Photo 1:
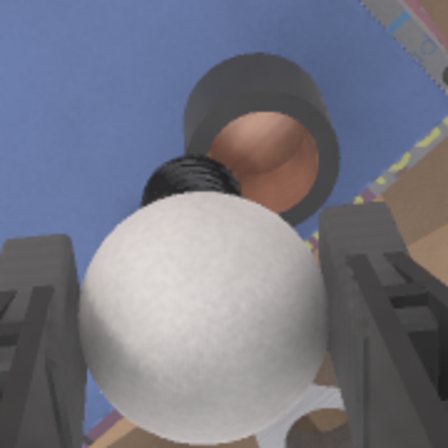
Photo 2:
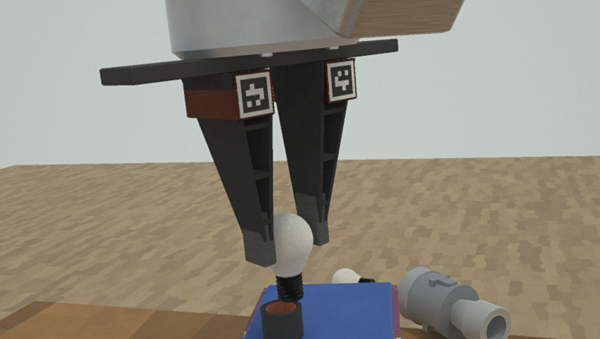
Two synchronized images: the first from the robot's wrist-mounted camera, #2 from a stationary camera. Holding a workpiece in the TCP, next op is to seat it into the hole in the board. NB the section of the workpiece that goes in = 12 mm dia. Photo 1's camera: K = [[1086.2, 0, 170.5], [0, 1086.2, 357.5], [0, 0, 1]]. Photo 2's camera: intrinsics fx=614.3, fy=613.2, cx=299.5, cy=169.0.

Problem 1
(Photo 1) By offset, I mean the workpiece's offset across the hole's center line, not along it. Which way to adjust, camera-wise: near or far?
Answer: Near.

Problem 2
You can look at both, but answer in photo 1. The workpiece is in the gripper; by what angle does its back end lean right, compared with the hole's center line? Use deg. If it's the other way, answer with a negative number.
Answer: +1

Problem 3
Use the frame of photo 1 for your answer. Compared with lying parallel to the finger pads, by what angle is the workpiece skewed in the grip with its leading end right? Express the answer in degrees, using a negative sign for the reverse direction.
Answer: 0

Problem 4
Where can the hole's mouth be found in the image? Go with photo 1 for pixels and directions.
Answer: [262, 165]

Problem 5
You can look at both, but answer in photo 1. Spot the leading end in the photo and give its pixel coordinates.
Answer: [191, 200]

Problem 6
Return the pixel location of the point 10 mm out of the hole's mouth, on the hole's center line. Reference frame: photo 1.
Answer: [270, 203]

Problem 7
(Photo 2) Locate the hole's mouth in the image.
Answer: [280, 307]

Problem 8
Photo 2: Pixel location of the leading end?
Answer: [290, 297]

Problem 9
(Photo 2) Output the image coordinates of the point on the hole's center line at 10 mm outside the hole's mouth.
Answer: [278, 285]

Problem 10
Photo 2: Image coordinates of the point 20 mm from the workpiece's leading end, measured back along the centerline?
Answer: [286, 254]

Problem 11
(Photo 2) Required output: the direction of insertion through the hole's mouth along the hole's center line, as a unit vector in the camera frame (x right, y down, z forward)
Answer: [0.08, 0.98, 0.20]

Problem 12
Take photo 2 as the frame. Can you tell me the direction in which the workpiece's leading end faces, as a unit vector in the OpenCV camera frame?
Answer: [0.09, 0.97, 0.21]

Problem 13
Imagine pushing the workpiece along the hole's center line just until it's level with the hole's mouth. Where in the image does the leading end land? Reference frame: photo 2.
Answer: [291, 299]

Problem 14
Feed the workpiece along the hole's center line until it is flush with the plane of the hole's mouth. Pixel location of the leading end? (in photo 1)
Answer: [191, 196]
